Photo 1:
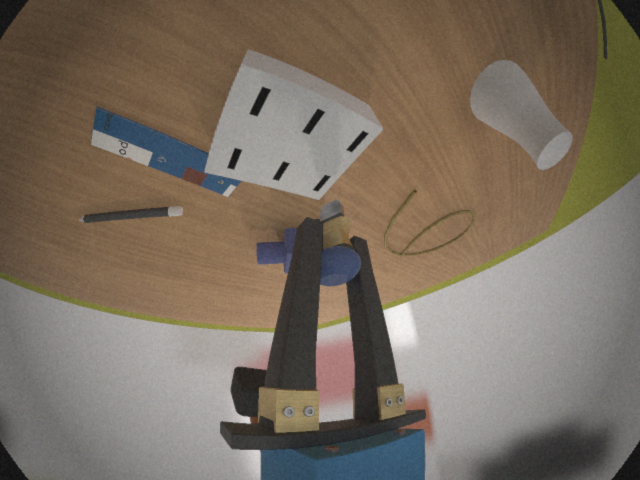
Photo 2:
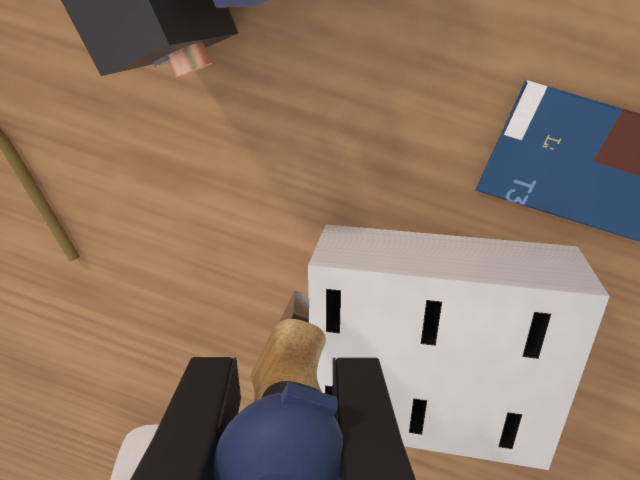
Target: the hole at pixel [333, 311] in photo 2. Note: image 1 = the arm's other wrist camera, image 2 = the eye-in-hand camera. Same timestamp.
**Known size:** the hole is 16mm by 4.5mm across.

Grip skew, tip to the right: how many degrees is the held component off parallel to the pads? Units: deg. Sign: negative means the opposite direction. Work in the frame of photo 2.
0

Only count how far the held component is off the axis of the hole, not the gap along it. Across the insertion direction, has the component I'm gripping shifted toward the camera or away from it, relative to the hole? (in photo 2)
It has shifted toward the camera.

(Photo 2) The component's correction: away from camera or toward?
Away from the camera.

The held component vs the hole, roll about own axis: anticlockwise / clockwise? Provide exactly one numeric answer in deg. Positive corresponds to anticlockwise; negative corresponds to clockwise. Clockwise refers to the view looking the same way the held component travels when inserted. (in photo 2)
-24

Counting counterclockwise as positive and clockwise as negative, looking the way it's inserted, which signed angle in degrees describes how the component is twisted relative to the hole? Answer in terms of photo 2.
-24°

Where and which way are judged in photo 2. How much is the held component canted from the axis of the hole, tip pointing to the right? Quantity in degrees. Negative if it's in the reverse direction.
-11

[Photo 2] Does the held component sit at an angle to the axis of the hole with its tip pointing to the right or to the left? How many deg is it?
Left, 11°

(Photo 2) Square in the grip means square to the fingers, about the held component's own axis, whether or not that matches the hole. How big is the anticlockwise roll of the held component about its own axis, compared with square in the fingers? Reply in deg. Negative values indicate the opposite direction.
-24

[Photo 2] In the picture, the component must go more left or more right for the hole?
More right

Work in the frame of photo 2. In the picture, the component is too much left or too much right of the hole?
Too much left
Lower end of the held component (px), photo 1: [331, 203]
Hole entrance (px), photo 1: [321, 183]
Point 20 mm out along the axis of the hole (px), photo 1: [326, 207]
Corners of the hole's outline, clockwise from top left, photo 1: [325, 174], [330, 176], [317, 191], [312, 190]
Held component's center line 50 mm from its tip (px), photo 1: [334, 269]
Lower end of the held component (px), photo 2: [292, 306]
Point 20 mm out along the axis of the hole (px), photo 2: [320, 355]
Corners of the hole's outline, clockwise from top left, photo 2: [326, 288], [341, 290], [339, 333], [325, 331]
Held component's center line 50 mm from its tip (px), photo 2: [277, 469]
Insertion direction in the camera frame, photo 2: [0.19, -0.45, 0.87]
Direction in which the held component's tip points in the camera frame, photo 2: [0.00, -0.49, 0.87]
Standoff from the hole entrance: 9 mm
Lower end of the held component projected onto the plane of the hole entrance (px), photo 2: [299, 289]
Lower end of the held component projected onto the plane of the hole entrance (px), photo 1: [328, 193]

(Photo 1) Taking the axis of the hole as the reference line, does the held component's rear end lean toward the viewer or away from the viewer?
Toward

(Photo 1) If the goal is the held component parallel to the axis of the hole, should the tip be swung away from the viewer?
No

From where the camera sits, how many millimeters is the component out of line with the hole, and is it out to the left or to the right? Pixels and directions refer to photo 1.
3 mm, to the right
